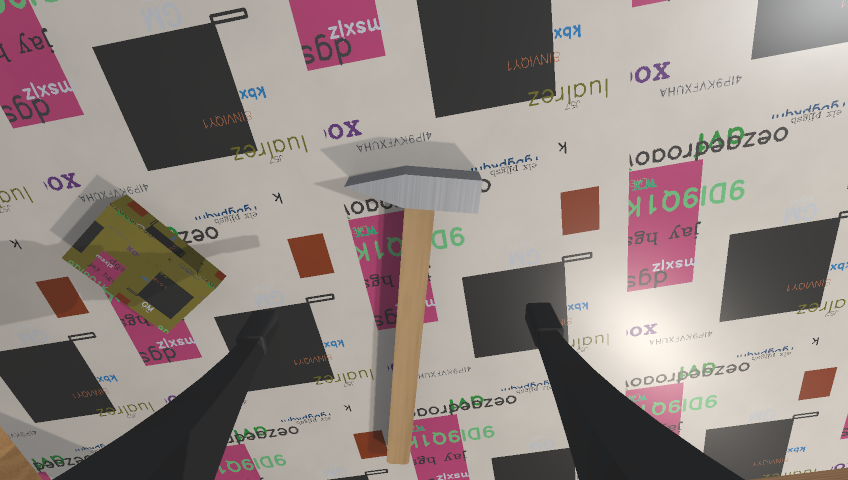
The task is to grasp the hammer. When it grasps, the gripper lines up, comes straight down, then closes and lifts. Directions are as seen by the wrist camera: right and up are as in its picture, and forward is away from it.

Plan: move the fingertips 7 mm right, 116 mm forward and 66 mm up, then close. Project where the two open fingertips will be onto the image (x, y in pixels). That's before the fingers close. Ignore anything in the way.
[348, 185] and [494, 181]

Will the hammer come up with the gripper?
Yes.
